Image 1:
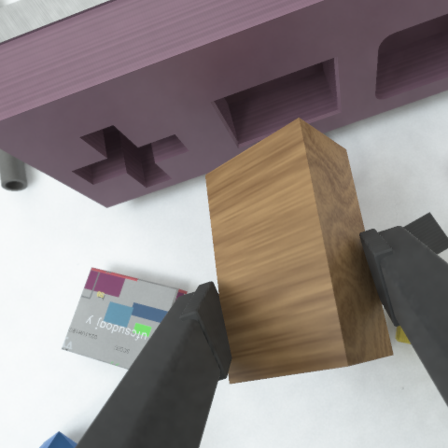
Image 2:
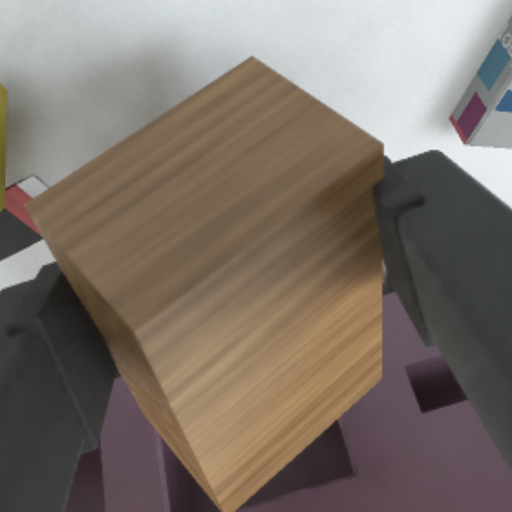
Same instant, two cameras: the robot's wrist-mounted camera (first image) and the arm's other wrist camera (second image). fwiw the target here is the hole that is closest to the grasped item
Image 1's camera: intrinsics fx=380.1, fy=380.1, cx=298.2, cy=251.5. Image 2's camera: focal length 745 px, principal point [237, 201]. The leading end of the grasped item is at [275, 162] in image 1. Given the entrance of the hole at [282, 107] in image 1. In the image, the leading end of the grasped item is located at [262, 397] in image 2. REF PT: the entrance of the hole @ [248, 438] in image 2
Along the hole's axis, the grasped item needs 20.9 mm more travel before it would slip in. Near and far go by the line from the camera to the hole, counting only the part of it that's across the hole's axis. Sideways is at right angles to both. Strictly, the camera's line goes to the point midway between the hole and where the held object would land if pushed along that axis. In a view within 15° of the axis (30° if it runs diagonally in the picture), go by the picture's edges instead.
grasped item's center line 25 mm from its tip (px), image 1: [287, 229]
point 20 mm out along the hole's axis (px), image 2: [225, 404]
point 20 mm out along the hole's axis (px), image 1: [297, 154]

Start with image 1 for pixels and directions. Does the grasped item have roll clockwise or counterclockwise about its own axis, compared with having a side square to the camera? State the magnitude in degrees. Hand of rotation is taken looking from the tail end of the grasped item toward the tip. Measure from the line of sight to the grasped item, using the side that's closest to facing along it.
35.4° counterclockwise

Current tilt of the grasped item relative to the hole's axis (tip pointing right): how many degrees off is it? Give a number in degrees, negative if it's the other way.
6.5

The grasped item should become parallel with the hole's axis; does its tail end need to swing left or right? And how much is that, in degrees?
6.5° right
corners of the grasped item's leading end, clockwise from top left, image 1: [205, 175], [299, 117], [346, 149], [259, 194]

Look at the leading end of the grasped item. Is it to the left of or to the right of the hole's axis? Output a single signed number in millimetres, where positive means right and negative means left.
-8

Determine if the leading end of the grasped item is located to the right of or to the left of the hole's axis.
left
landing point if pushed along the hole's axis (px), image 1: [260, 112]

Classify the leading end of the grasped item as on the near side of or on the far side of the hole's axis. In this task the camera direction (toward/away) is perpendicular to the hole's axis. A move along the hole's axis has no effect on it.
near side
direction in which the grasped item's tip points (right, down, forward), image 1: [-0.17, -0.95, 0.26]

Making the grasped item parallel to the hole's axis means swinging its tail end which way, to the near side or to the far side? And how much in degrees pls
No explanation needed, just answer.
0.2° to the near side
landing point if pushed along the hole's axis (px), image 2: [282, 434]

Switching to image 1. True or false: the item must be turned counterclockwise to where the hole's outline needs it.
False

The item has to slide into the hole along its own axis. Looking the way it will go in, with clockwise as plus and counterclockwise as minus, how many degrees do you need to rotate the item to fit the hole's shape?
+28.2°

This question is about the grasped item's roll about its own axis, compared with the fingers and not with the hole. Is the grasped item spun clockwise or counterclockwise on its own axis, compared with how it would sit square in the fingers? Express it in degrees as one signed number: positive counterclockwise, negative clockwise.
28.2

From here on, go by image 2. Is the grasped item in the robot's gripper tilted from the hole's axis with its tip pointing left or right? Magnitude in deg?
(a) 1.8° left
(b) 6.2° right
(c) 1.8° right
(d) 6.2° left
d

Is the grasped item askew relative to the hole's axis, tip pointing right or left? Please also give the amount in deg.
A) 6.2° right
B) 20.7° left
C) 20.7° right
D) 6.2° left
D
